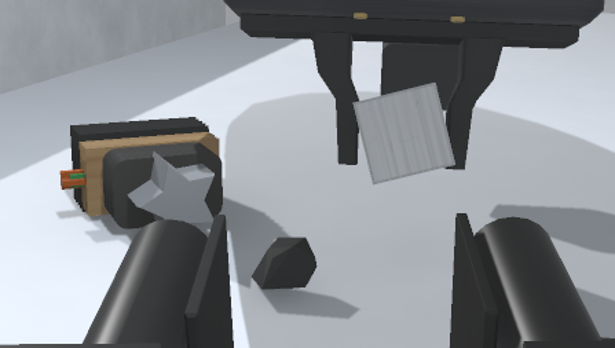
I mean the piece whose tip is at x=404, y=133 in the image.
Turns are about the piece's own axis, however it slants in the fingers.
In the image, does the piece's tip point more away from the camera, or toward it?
Toward
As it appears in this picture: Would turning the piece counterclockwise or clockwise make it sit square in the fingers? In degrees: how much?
Clockwise, 16°
